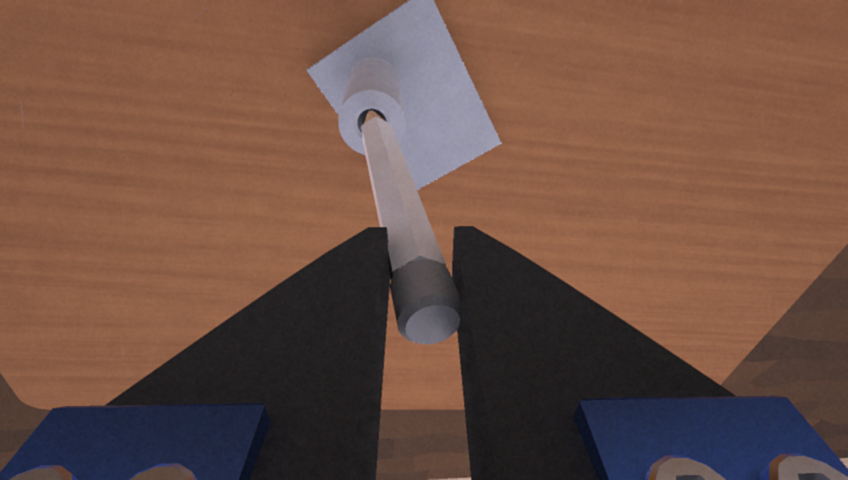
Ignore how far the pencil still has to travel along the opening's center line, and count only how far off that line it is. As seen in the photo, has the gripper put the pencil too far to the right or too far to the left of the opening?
It has put it too far to the left.
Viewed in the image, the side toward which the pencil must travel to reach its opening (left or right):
Right
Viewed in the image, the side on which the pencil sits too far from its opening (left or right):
Left
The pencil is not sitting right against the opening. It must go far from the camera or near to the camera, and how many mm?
Far from the camera, by 4.9 mm.
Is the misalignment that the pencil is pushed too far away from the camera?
No
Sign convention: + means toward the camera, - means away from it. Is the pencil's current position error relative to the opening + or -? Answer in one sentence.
The error is +.
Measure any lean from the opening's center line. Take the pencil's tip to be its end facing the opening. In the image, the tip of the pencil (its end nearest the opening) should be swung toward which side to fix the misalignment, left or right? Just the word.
right
